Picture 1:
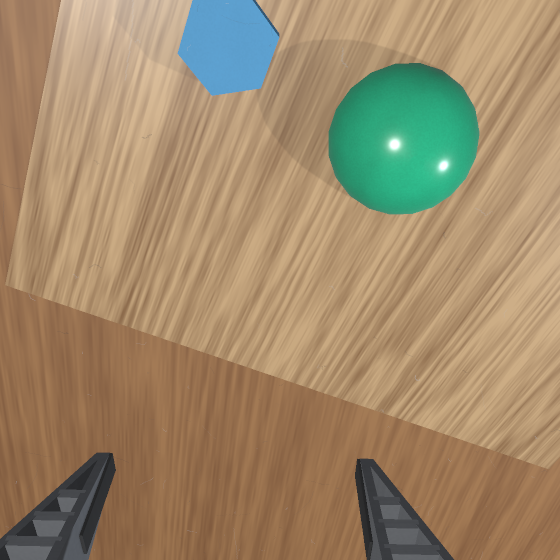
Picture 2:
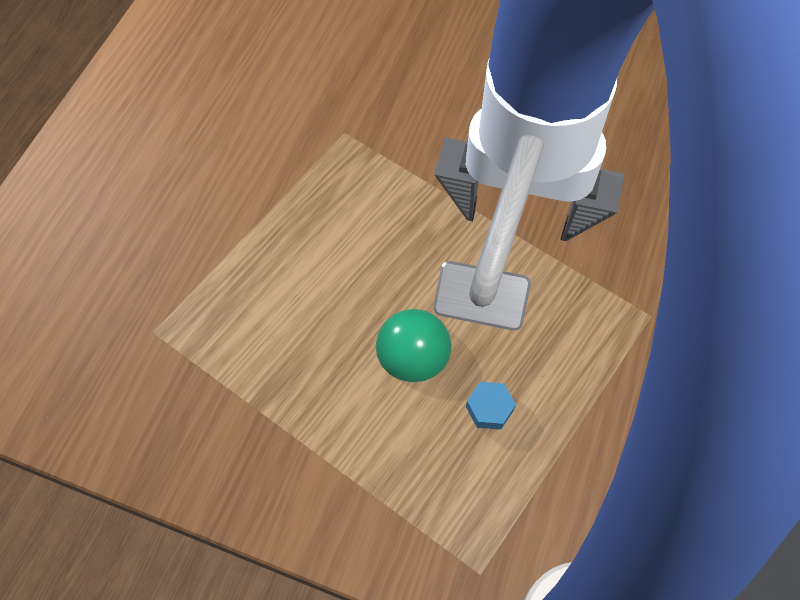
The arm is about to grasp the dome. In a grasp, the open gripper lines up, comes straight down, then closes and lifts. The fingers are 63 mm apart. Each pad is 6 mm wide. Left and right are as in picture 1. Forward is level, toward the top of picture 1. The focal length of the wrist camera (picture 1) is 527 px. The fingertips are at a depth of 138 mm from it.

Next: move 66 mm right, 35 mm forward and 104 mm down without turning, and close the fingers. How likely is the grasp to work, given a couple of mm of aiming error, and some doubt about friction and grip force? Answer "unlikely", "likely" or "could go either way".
unlikely

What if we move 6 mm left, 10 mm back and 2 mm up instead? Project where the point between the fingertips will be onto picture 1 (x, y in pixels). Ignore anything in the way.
[215, 496]

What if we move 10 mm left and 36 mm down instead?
[211, 375]

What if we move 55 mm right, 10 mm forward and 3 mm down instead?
[447, 428]
